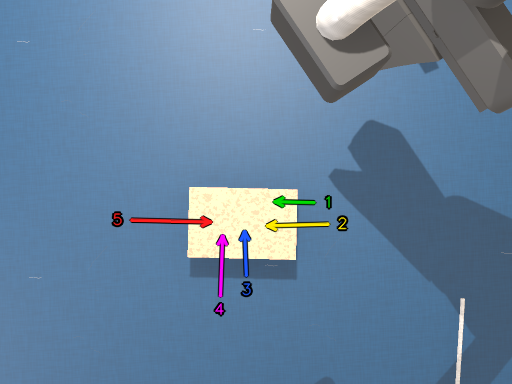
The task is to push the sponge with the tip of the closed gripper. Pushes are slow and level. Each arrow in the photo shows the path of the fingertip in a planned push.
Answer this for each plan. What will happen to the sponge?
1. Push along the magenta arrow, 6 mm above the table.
It slides, and turns clockwise by about 15° (seen from above).
